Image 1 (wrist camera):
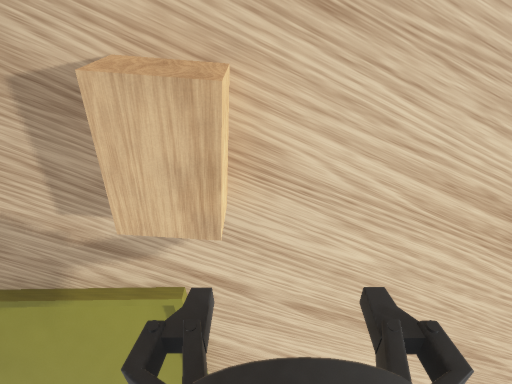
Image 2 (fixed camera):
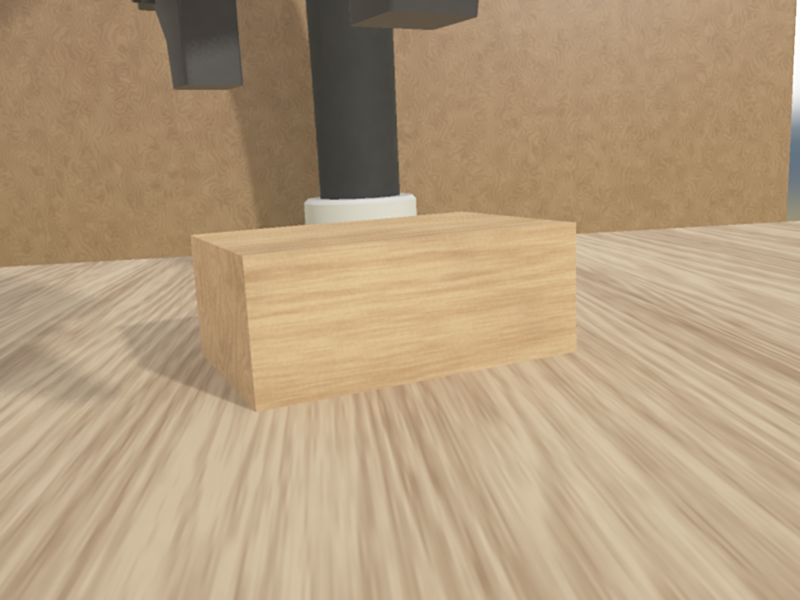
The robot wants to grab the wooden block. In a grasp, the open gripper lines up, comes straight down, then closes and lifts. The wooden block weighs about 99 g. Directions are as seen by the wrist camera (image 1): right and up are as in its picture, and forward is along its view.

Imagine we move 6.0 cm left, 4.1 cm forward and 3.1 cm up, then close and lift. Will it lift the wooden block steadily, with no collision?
Yes.

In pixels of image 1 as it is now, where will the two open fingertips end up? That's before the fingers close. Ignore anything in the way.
(123, 219) and (236, 218)
